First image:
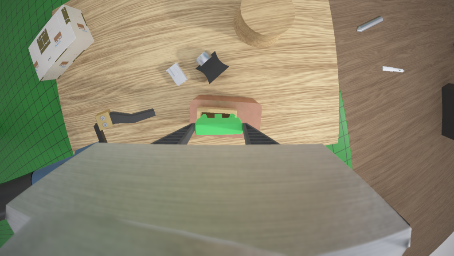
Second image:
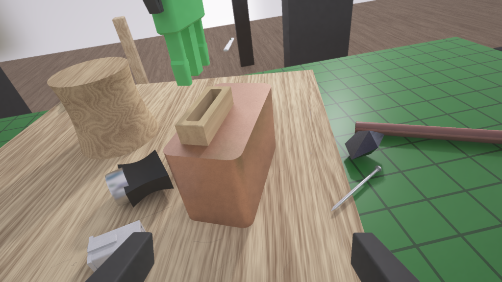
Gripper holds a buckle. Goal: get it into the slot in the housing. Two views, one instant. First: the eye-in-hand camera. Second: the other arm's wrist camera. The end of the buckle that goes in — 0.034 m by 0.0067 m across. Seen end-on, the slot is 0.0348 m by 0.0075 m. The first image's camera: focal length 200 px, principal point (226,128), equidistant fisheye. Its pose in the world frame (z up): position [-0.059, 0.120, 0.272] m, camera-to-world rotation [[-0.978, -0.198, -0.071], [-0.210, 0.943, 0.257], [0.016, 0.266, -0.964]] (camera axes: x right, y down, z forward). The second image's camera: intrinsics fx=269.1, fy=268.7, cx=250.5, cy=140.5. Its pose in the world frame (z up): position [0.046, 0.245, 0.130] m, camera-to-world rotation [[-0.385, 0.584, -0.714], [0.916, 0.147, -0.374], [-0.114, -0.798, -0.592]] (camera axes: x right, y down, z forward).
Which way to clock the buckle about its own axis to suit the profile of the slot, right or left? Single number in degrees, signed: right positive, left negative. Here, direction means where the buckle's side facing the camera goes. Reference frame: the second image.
-4.3
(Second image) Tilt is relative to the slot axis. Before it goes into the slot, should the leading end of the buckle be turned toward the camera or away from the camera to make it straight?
away
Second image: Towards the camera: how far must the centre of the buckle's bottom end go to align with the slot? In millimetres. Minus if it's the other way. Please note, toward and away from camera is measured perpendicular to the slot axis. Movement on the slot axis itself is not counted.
3.3
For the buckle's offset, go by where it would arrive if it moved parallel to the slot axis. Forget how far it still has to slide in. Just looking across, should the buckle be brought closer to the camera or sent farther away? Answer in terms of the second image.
closer
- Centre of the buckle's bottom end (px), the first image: (218,117)
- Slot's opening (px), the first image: (216,116)
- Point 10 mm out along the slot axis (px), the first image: (216,118)
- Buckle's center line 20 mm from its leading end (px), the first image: (218,122)
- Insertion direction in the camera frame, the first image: [-0.02, -0.27, 0.96]
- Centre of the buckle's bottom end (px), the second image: (195,73)
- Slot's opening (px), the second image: (205,103)
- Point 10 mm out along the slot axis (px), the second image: (201,86)
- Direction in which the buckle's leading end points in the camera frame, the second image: [0.10, 0.82, 0.56]
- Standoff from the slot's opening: 16.1 mm
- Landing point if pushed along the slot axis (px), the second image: (202,101)
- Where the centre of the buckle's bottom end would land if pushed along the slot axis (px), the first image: (218,113)
